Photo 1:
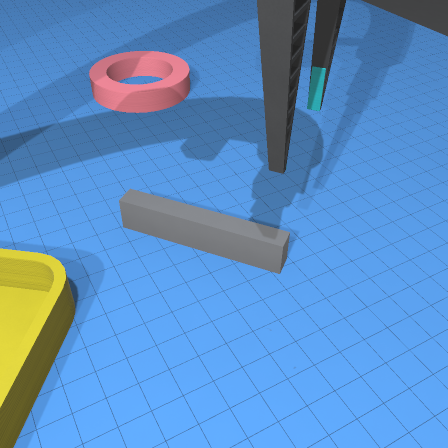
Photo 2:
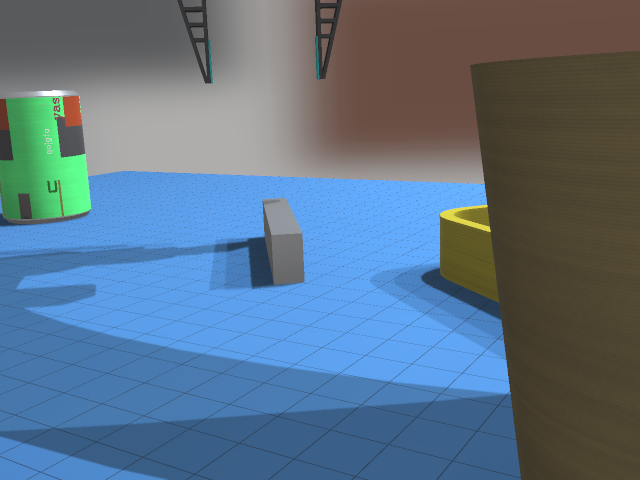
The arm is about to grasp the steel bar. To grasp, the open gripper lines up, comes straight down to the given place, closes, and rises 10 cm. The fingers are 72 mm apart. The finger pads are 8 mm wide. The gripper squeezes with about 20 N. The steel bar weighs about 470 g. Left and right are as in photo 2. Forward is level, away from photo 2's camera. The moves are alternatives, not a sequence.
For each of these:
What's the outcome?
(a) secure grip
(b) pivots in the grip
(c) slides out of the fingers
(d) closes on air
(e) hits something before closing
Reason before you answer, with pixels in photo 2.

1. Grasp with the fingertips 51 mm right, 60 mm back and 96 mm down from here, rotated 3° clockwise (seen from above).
Open fingertips: (290, 234) and (403, 228)
Their height above the table: 14 mm
Way in: a finger hits the steel bar at (289, 211).
Answer: e

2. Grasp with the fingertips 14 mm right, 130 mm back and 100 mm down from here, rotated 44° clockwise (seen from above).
Open fingertips: (236, 259) and (337, 275)
Their height above the table: 9 mm
Way in: clear.
The fingers overlap it by 18 mm from their tips.
They meet a corner or a slope.
That's too steep for friction to hold.
Answer: c

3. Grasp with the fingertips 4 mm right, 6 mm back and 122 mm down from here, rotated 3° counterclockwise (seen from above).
Open fingertips: (228, 259) and (328, 251)
Their height above the table: -13 mm
Way in: a finger hits the table at (330, 235).
Answer: e
